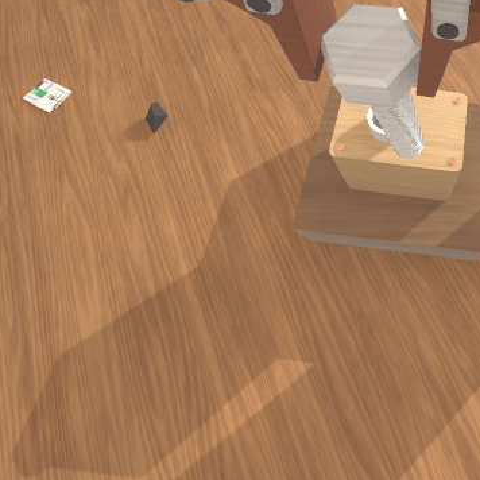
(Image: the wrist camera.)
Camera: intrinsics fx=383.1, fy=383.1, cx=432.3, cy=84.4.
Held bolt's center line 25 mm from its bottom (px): [402, 128]
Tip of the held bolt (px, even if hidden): [408, 144]
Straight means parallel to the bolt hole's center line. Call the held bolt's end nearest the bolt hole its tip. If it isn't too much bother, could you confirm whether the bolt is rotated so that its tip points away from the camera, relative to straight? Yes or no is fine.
Yes
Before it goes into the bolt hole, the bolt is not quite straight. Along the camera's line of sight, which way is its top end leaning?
Toward the camera
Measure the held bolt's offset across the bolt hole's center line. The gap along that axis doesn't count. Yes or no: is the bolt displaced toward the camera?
Yes
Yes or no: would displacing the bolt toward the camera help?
No
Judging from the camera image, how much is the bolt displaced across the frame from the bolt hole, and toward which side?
9.9 mm toward the right
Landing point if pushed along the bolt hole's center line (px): [408, 145]
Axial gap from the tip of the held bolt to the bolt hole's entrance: 2.4 mm
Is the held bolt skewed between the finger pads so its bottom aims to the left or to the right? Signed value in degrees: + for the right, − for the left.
+8
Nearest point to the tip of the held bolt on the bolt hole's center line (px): [387, 113]
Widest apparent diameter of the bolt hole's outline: 32 px
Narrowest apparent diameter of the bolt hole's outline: 29 px
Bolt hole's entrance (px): [387, 115]
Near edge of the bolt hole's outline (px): [388, 130]
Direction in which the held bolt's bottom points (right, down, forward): [0.05, 0.42, 0.91]
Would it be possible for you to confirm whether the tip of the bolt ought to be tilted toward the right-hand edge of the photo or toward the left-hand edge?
It ought to be tilted toward the left-hand edge.
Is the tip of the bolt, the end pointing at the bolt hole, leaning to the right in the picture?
Yes
